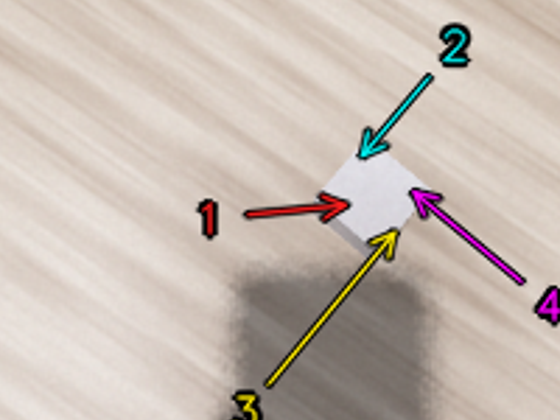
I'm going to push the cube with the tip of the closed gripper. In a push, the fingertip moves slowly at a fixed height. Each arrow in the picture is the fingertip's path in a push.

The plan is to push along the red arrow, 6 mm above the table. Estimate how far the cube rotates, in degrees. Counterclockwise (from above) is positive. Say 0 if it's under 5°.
0

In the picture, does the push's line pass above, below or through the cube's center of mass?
Through it

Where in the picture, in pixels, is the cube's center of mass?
(369, 200)

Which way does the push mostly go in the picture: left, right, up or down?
right

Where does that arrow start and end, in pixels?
From (247, 214) to (345, 205)
